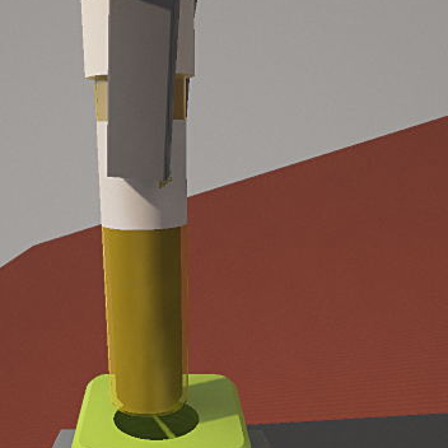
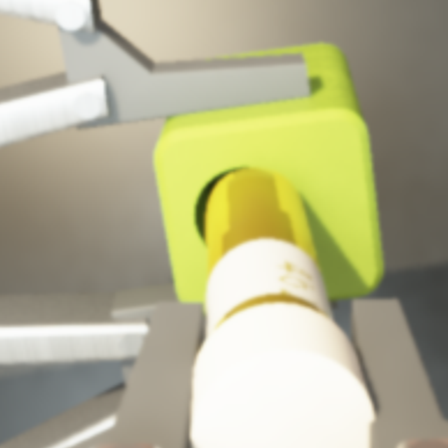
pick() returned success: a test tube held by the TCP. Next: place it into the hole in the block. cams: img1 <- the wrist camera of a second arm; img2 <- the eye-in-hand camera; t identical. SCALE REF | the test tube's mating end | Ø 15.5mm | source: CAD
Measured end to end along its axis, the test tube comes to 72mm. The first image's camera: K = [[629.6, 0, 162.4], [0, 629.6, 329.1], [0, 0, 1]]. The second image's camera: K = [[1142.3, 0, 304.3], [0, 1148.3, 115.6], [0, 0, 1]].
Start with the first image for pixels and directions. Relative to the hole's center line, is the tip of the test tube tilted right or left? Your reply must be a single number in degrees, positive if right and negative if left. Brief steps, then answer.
Tip at [149, 401]
30 mm back along its center line: [145, 252]
If it were straight, that would be at [149, 254]
The difference has a component of 3.9 px left
At about 5.45 px/mm, that's 3.9 / 5.45 = 0.7 mm
Its tail end leans asin(0.7 / 30) = 1° that way, so its tip points right
Final answer: +1
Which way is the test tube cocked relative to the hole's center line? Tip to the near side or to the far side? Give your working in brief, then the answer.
If it were straight, the test tube would be seen about 62° from end-on
It's seen about 66° from end-on
Its tail end leans 66 - 62 = 4° to the far side, so its tip points to the near side
Final answer: Near side
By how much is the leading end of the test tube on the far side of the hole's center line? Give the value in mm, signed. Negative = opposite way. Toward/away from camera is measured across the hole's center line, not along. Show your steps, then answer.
The first image: tip at [149, 401], hole at [156, 417]
The second image: tip at [255, 211], hole at [244, 215]
Let g be the gap along the axis, d the offset away from the first image's camera, and s the offset to the right in the first image
s ≈ -1.3 mm
In the first image it looks 3.2 mm out along the axis: 0.87 g + 0.49 d = 3.2
In the second image it looks 1.6 mm across the axis (right is positive): 0.98 d + 0.22 s = 1.6
Solving: g = 2.6 mm, d = 1.9 mm
Final answer: +1.9
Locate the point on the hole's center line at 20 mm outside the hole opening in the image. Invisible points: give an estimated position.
[156, 323]
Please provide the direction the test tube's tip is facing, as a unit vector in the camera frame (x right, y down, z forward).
[0.02, 0.95, 0.30]
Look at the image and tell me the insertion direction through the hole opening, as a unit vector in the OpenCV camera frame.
[0.00, 0.93, 0.36]
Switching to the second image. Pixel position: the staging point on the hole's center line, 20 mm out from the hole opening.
[241, 262]
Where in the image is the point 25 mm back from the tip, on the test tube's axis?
[262, 267]
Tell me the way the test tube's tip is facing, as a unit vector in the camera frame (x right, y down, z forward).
[-0.08, -0.23, 0.97]
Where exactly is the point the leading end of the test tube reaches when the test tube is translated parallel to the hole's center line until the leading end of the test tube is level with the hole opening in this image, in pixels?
[255, 206]
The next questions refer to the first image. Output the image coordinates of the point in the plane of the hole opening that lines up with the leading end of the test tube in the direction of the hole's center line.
[149, 413]
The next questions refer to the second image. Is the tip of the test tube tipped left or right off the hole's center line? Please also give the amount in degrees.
3° left
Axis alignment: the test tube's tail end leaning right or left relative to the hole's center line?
Right
